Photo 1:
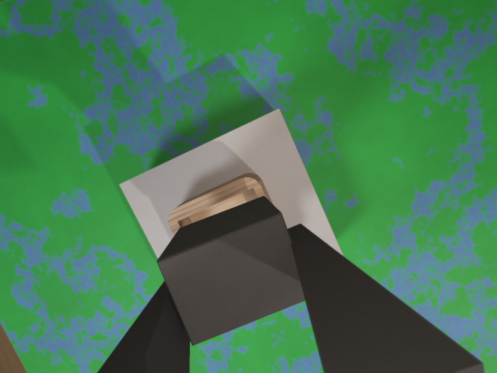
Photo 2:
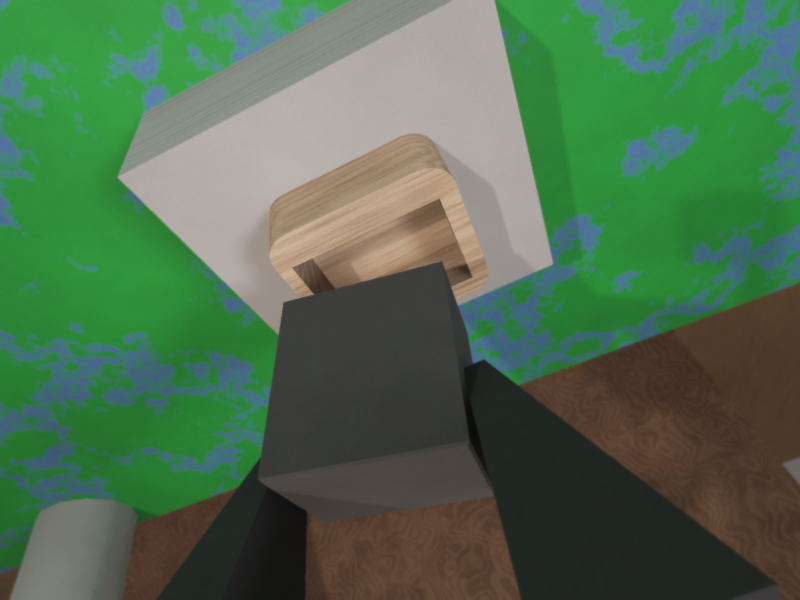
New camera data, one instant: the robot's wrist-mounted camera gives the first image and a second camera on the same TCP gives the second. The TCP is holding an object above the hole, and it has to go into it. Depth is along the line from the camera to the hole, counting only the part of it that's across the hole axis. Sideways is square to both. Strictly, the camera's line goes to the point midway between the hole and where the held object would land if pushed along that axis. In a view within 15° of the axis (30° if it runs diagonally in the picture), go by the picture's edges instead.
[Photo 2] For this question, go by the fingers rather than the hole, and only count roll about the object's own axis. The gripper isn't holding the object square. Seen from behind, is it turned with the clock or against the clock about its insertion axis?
It's turned with the clock.
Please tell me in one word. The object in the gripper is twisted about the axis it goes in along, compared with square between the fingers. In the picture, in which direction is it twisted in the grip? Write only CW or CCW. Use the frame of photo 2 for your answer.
CW
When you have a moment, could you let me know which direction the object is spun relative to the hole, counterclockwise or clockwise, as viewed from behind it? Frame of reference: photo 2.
Clockwise
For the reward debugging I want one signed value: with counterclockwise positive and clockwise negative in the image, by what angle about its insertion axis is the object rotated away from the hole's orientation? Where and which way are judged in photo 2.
-4°
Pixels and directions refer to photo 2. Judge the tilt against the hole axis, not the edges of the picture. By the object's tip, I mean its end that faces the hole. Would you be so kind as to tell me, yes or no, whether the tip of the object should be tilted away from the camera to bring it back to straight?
Yes
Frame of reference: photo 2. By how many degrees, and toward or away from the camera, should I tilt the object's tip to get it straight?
3 degrees, away from the camera.
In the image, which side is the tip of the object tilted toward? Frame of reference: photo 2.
Right
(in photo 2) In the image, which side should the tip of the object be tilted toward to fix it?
Left
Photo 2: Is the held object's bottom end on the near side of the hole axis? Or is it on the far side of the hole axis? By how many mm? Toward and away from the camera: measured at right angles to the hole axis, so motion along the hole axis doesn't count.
Far side, 0.4 mm
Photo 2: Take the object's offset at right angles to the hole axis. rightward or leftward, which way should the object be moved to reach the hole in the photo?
rightward
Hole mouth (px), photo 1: (228, 232)
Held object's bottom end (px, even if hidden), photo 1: (233, 240)
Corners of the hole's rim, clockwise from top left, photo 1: (177, 221), (253, 187), (279, 244), (204, 274)
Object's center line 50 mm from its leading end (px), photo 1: (236, 271)
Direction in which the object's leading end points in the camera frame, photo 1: [-0.08, -0.09, 0.99]
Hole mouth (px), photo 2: (387, 272)
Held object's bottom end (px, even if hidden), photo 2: (380, 316)
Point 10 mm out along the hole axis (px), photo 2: (392, 290)
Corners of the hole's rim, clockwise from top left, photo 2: (291, 267), (439, 198), (472, 277), (346, 333)
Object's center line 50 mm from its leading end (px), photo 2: (384, 452)
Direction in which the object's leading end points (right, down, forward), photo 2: [-0.06, -0.75, 0.65]
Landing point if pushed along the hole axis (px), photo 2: (371, 278)
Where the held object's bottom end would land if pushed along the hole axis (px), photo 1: (237, 230)
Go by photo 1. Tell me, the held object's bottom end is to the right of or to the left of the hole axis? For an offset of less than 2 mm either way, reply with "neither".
Right
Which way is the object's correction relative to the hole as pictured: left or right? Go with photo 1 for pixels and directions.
Left
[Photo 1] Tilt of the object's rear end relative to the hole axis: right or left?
Right
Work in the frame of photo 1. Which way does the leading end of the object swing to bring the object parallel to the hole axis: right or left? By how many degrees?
Right, 6°
